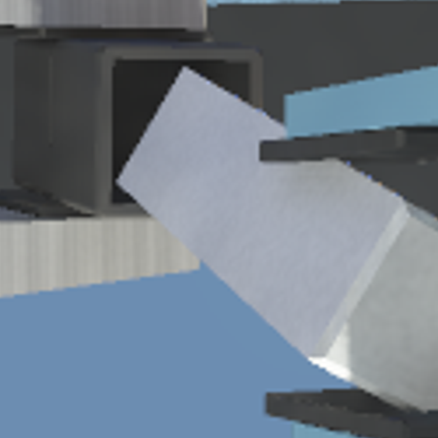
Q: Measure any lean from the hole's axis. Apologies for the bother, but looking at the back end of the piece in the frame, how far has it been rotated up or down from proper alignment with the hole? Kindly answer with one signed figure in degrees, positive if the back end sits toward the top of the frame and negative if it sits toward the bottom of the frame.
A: -8°
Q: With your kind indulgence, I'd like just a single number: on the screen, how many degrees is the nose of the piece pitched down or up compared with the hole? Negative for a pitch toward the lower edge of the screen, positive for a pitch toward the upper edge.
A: +8°
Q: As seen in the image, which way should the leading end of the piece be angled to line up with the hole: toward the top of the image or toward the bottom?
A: bottom
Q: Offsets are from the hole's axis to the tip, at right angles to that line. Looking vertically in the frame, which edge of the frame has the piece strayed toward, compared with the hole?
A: The bottom edge
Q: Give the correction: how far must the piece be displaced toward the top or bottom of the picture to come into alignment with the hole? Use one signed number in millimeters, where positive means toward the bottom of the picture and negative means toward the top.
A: -2 mm
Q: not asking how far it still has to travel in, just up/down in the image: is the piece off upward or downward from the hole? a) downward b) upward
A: a
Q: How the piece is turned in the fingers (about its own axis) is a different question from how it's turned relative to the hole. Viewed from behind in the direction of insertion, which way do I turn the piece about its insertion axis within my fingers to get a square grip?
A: Anticlockwise
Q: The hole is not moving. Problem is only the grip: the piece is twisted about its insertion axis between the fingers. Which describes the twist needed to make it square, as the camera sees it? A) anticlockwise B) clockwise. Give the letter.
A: A
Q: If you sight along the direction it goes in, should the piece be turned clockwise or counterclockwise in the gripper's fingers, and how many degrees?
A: Counterclockwise, 29 degrees
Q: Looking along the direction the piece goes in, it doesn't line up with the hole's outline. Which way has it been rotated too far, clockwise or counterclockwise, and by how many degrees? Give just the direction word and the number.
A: clockwise 28
